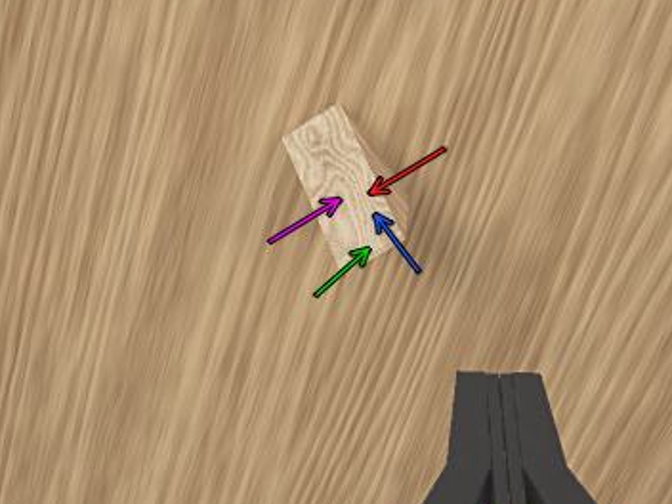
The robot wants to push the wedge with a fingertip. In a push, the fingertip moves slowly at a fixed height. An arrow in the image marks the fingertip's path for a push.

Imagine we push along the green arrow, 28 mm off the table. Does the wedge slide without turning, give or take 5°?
No.
